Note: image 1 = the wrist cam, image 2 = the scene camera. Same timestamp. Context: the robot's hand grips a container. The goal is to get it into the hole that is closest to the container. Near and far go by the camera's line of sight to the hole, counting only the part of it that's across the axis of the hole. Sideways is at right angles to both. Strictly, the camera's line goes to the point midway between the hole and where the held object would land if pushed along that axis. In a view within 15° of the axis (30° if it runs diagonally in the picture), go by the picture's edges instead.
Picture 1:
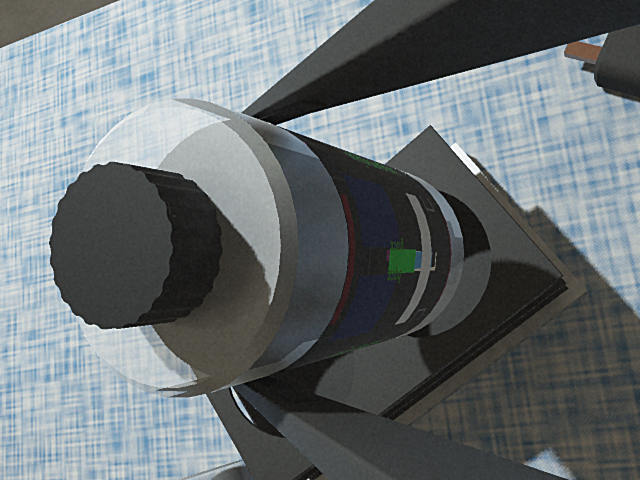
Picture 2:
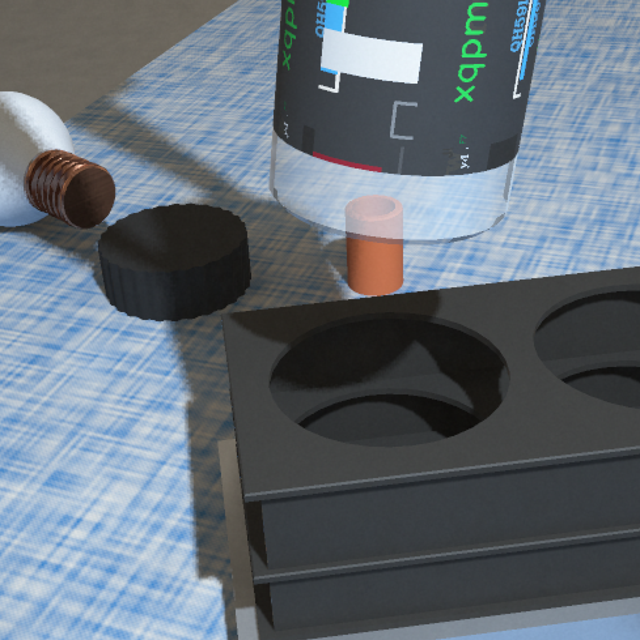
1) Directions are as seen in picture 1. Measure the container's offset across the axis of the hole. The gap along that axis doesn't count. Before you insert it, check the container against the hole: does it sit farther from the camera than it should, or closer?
Closer
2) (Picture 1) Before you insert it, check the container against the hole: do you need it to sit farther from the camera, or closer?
Farther
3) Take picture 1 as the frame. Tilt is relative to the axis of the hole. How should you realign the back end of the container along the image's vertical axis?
Tilt it up
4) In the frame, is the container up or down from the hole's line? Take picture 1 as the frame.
It's down from the line in the frame.
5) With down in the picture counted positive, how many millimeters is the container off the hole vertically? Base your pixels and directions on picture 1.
2.5 mm
